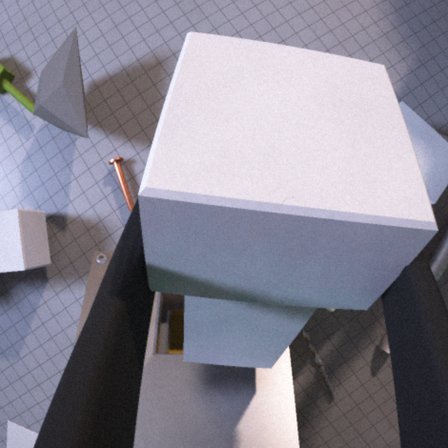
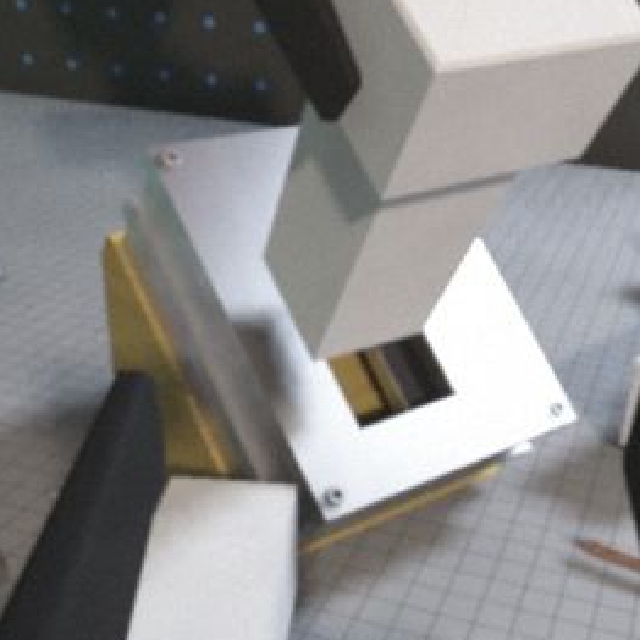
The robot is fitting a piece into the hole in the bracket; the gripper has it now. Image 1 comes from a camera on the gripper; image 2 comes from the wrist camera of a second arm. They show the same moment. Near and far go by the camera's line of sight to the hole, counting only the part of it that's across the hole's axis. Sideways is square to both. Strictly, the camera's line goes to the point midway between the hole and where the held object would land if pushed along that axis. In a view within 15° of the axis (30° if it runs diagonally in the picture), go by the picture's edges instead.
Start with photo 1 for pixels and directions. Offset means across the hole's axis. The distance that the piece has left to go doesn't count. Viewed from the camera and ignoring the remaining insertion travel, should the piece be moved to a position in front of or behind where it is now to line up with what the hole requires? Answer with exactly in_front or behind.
behind
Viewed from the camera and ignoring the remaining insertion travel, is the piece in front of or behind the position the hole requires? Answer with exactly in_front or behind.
in_front
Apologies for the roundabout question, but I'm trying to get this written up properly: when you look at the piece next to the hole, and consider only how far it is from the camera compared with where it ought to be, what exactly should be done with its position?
Move it farther from the camera
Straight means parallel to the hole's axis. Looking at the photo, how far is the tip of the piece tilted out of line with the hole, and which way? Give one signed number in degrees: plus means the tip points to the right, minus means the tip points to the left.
-7°
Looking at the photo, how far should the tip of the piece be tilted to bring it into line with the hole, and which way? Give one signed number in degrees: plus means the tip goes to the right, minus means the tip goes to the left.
7°
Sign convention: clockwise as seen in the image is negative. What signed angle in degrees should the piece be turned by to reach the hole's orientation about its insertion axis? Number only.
4
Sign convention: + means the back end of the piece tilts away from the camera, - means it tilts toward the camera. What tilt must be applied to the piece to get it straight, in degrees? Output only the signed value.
+8
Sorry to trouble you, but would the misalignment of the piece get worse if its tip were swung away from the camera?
Yes
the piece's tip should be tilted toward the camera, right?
yes
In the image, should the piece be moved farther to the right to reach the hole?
No
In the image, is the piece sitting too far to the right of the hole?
Yes
